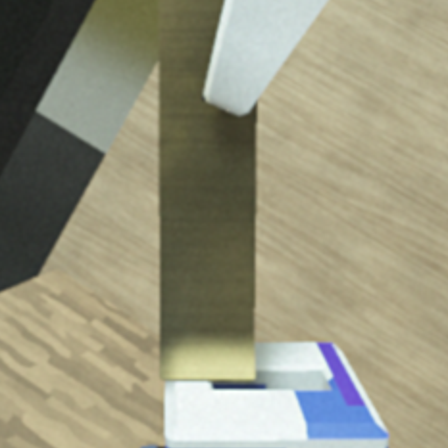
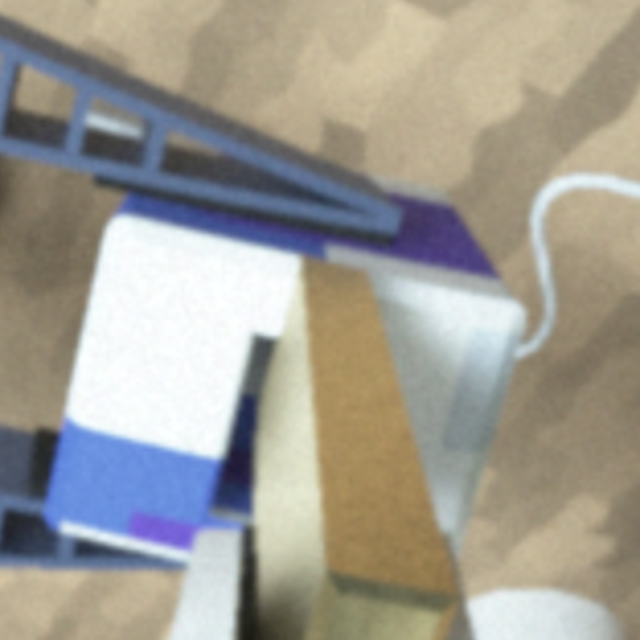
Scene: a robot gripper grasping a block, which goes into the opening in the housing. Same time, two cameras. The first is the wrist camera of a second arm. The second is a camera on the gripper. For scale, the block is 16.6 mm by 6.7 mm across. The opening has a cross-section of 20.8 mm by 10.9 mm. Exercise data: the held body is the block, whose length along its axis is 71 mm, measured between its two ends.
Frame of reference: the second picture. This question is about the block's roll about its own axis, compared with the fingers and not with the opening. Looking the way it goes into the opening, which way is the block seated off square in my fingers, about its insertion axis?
Clockwise
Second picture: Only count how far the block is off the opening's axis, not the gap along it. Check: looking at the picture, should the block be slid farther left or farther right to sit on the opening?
Farther left
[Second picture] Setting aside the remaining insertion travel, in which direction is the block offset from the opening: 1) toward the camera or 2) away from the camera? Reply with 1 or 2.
1
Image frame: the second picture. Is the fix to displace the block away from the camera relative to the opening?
Yes
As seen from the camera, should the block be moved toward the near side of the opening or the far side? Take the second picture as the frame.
far
